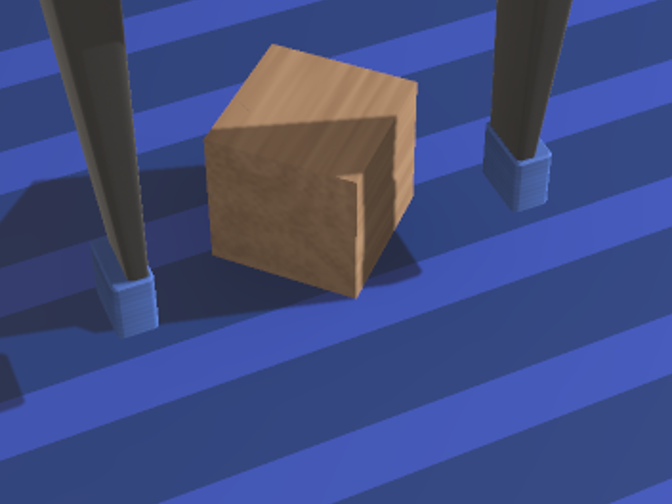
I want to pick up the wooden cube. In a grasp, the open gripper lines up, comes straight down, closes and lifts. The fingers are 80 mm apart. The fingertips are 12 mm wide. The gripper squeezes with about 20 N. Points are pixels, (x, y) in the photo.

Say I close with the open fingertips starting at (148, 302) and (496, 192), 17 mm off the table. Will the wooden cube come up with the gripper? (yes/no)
no
